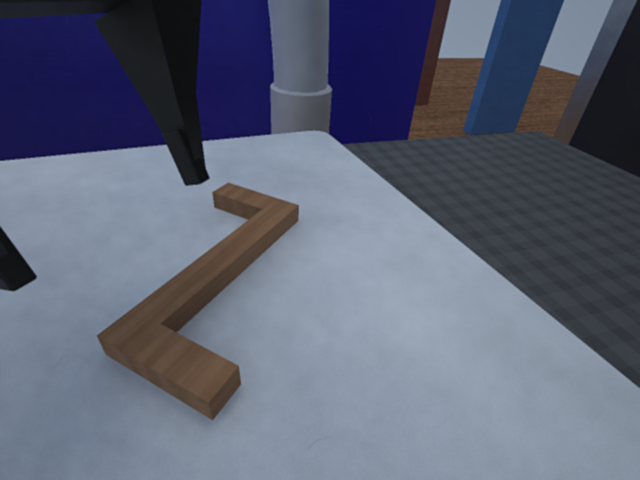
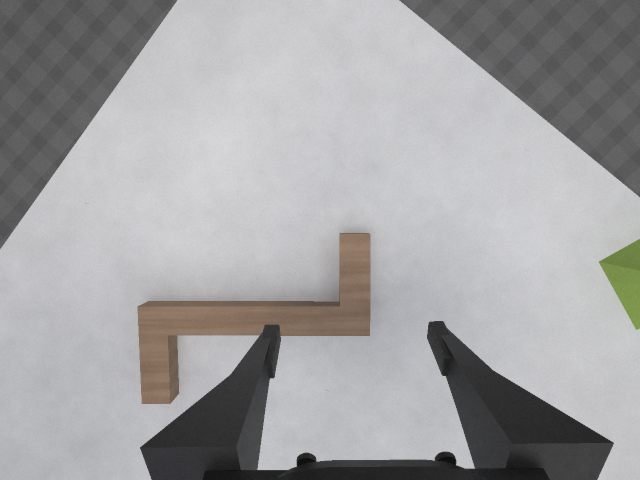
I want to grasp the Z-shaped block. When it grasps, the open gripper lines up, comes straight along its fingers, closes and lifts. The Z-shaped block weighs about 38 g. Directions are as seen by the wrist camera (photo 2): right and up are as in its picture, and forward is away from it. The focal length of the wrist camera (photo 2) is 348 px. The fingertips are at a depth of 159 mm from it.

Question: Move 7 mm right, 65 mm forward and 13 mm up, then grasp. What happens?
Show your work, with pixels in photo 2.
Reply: Open fingertips: (302, 285) and (406, 283)
Their height above the table: 9 mm
Way in: clear.
The fingers overlap it by 6 mm from their tips.
Width at the pads: 18 mm
Once gripped, the pads press on it head-on.
Weight: about 38 g
Center of mass: (255, 317)
The pads can hold that.
Answer: It's held firmly, and lifts cleanly.

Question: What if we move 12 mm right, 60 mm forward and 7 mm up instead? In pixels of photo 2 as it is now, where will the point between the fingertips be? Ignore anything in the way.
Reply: (362, 294)

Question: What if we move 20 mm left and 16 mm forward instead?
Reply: (310, 322)

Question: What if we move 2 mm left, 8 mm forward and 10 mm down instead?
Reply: (347, 348)

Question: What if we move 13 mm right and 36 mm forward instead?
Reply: (370, 314)

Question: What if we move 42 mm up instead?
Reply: (353, 239)

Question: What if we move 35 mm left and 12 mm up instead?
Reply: (275, 305)

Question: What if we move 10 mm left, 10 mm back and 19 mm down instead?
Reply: (331, 382)

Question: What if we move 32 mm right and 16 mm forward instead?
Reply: (413, 322)
